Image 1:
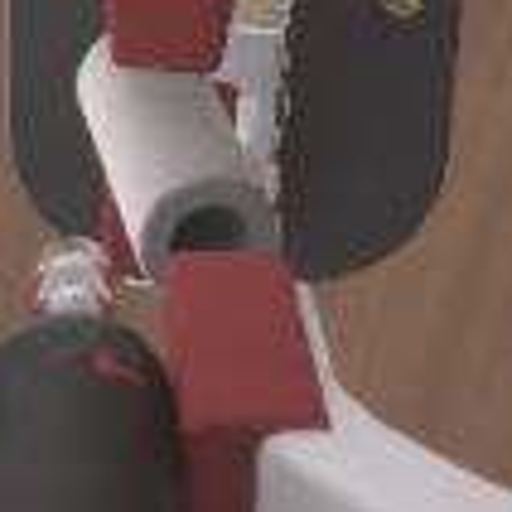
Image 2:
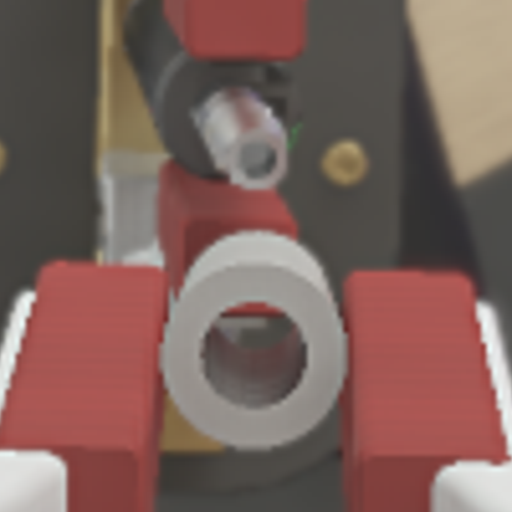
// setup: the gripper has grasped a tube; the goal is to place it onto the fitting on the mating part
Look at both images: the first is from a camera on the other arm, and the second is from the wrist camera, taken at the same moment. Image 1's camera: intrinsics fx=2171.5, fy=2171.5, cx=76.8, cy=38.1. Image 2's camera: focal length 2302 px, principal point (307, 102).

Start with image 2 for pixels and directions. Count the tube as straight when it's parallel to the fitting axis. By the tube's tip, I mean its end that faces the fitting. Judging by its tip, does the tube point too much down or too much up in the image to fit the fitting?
down
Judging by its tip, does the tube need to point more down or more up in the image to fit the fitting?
up
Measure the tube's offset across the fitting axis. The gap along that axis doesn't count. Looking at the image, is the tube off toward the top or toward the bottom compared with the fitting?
It's off toward the bottom of the image.
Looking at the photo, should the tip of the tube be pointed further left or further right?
It should be pointed further left.
